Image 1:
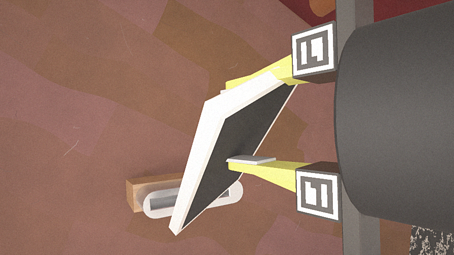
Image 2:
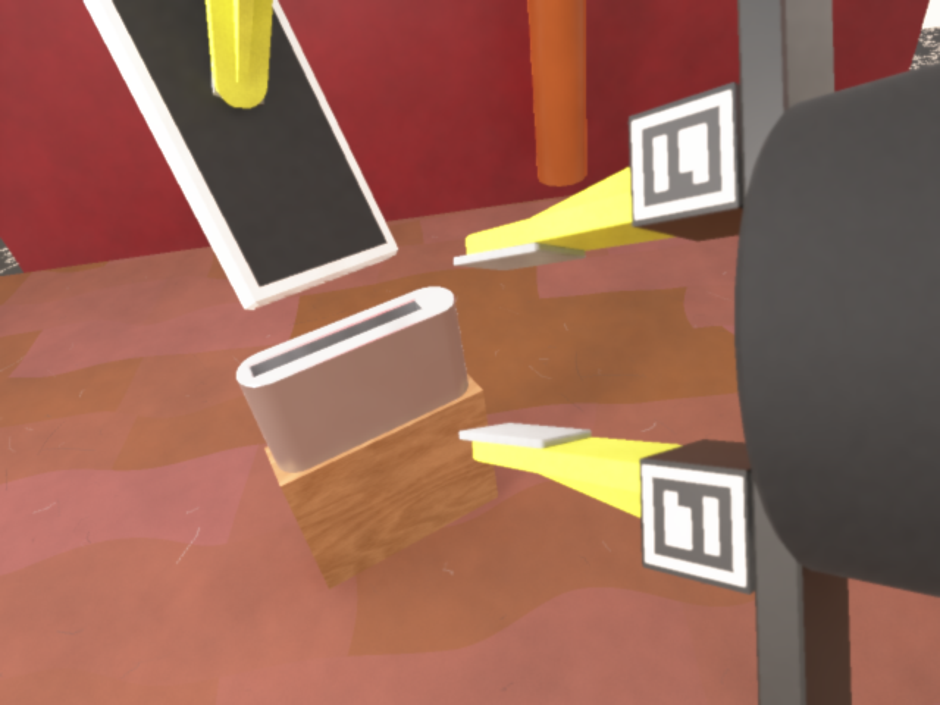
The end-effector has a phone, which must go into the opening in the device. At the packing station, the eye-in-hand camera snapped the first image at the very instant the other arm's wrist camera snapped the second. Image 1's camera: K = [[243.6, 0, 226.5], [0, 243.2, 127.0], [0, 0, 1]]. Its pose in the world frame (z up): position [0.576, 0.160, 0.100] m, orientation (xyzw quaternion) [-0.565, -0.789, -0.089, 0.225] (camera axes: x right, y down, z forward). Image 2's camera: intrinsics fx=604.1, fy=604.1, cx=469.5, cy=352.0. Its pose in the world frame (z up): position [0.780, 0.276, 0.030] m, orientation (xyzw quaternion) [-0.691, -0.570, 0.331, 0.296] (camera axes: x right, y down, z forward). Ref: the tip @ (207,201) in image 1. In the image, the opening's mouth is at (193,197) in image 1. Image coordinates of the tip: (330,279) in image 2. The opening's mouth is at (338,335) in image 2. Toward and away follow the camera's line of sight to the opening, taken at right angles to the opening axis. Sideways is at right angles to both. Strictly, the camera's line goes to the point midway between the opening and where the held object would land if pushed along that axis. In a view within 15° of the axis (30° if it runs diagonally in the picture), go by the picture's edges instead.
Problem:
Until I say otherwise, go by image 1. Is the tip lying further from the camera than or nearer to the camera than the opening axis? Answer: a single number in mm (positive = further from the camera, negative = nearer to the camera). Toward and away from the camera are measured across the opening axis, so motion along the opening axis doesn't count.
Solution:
2.9
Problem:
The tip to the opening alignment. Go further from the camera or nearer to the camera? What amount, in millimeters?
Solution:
2.9 mm nearer
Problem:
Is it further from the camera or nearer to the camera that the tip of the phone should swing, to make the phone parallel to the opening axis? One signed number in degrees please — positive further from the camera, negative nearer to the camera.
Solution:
-22
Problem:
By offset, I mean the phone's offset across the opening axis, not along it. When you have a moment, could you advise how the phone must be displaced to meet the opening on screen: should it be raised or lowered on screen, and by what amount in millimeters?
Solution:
Lowered, 1.6 mm
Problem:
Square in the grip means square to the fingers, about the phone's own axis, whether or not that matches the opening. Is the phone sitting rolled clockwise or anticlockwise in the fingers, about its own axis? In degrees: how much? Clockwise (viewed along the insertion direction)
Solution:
31° anticlockwise
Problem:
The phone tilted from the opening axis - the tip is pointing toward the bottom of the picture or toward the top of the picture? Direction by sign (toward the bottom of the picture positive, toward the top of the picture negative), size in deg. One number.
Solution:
28
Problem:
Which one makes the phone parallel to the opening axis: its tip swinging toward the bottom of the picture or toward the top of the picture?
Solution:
up
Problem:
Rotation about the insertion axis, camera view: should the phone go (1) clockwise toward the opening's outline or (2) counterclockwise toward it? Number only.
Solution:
1
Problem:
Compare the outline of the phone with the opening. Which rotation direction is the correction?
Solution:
Clockwise
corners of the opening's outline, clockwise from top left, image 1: (150,199), (228,186), (229,195), (151,210)
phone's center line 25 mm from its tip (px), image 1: (215,185)
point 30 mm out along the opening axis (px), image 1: (206,203)
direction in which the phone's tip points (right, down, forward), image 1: [-0.27, 0.65, 0.71]
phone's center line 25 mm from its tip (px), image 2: (298,215)
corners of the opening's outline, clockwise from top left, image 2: (248,365), (414,299), (422,307), (253,376)
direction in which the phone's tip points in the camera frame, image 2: [0.43, 0.90, 0.11]
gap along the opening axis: 23.6 mm
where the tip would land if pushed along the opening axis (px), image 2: (346,332)
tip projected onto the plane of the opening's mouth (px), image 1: (196,196)
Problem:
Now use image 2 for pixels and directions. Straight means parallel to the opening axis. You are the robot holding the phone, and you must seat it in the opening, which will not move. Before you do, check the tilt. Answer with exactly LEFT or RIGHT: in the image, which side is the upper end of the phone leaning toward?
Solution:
LEFT
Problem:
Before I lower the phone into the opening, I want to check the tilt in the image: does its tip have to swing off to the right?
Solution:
No
